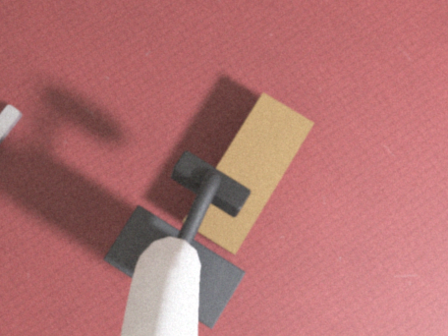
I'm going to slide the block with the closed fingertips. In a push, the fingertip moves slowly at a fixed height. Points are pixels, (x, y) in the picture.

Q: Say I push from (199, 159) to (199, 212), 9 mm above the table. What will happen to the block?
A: It slides, and turns counterclockwise by about 10° (seen from above).
